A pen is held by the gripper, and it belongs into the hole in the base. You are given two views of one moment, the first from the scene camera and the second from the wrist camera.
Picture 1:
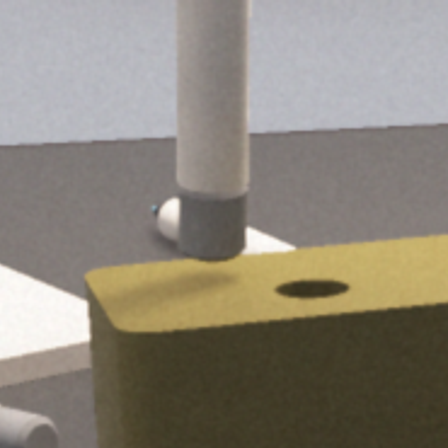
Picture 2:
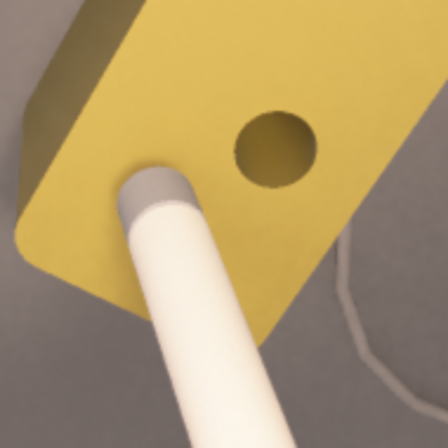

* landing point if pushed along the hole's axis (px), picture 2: (153, 184)
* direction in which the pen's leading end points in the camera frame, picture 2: [-0.20, -0.60, 0.77]
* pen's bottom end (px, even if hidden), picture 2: (154, 197)
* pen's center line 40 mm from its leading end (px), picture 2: (224, 394)
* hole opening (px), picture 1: (312, 288)
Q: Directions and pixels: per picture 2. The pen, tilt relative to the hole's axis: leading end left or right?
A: left
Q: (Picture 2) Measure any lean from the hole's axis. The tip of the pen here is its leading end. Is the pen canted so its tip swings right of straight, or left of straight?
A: Left
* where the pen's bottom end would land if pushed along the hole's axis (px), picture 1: (213, 278)
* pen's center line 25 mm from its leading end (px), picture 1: (212, 67)
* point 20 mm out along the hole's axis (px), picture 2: (293, 227)
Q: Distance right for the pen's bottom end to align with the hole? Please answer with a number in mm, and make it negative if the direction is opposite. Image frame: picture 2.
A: +15
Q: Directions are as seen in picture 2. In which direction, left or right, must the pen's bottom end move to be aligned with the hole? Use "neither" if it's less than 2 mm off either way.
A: right
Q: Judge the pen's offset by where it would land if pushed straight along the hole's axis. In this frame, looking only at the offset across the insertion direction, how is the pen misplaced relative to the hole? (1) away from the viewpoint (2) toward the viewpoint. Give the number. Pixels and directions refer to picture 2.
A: 1
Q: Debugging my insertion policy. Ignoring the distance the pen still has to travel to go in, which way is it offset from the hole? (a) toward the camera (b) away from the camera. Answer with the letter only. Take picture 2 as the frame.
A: b
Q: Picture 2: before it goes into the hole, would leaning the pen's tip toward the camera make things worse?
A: yes
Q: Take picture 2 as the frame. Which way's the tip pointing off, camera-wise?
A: Toward the camera.
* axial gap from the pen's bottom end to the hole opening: 4 mm
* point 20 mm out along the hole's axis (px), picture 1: (308, 135)
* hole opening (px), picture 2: (275, 150)
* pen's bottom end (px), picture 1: (212, 252)
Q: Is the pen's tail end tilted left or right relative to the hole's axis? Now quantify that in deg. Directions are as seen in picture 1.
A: right, 3°
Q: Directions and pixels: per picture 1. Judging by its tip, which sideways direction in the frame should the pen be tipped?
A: Right
